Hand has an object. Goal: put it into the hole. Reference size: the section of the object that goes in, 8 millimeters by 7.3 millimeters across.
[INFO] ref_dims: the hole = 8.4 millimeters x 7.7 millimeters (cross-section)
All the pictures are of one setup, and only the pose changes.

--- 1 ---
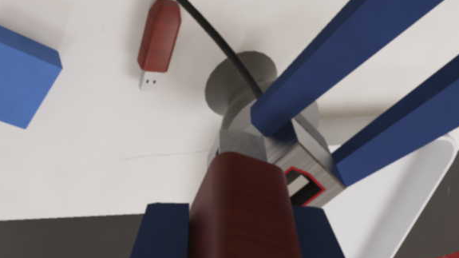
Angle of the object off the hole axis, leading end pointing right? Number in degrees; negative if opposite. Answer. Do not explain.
2
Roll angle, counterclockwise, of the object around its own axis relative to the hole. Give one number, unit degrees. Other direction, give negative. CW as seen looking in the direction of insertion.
25
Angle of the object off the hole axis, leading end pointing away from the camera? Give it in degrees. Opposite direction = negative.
-6
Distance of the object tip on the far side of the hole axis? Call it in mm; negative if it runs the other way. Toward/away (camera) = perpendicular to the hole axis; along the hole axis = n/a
-16.4
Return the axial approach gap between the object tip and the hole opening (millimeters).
10.4 mm

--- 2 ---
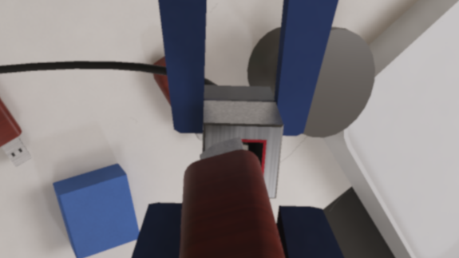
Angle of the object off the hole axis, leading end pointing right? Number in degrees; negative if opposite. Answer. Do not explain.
-1
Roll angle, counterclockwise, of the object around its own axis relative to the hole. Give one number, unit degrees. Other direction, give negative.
18
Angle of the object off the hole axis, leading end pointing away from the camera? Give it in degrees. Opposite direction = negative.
1
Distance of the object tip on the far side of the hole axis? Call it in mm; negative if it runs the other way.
-4.2
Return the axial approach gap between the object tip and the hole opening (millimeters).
8.6 mm

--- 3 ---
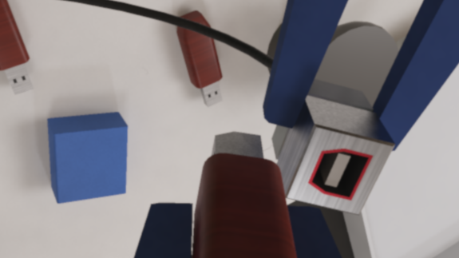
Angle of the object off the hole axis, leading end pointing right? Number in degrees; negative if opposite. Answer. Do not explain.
1
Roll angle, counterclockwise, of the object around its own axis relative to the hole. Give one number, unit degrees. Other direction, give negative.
6
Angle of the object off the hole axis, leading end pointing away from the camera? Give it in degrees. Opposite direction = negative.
-2
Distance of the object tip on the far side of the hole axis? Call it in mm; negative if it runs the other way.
-9.9
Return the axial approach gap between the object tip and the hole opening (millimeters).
1.9 mm
